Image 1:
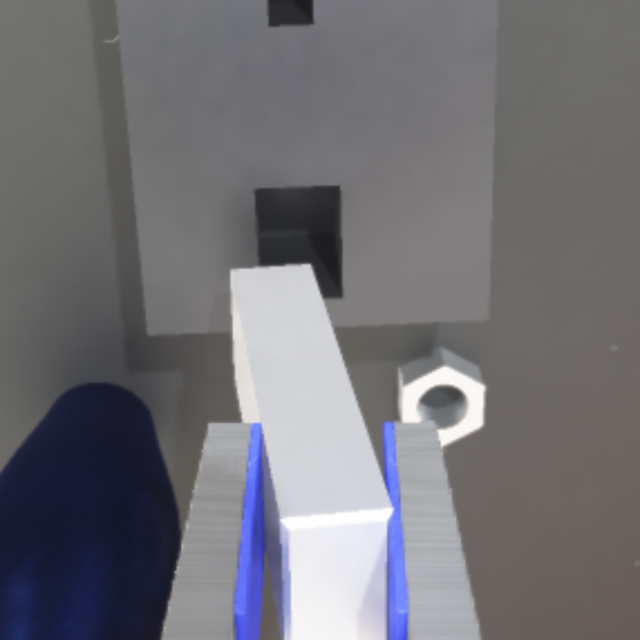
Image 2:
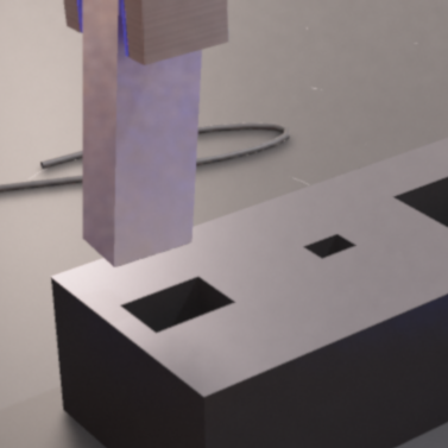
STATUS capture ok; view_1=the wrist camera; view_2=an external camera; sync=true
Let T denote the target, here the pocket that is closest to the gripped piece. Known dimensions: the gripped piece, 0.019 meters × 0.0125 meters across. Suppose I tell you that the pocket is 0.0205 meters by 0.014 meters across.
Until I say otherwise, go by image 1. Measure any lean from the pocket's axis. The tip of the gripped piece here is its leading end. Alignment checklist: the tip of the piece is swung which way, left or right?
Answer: left
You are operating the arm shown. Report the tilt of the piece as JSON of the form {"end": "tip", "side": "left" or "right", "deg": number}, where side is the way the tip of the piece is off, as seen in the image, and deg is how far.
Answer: {"end": "tip", "side": "left", "deg": 5.7}
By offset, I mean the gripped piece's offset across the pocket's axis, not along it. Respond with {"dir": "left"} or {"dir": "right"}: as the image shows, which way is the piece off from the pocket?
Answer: {"dir": "left"}
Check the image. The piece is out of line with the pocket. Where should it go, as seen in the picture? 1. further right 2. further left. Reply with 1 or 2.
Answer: 1
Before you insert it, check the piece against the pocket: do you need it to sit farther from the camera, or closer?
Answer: Closer
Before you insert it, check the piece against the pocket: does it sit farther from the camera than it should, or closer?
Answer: Farther
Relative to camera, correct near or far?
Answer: Near
